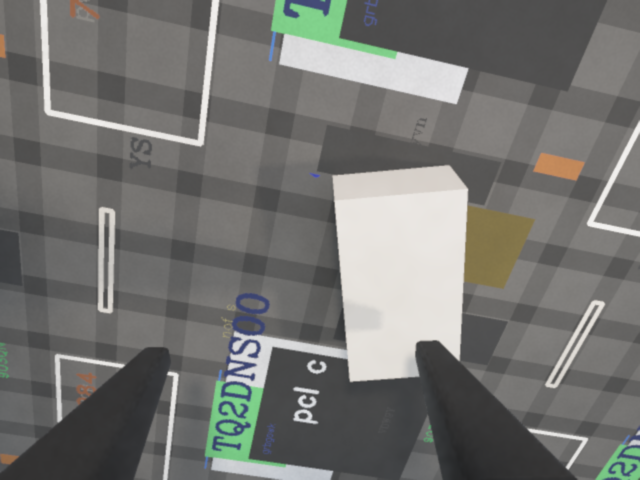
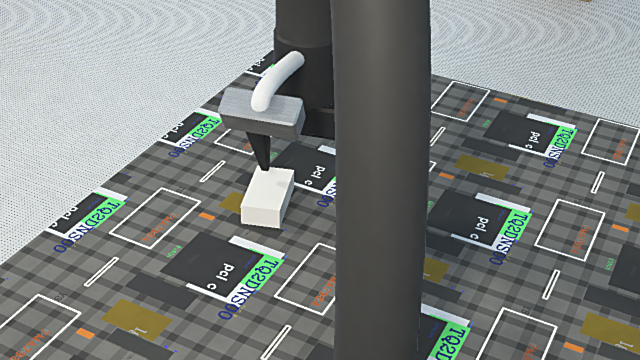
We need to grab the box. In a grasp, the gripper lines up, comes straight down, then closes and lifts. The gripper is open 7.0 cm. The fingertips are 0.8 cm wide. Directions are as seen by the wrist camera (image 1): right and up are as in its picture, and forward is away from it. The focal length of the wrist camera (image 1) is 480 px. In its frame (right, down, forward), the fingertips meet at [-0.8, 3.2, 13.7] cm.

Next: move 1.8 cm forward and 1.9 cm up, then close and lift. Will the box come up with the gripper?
No
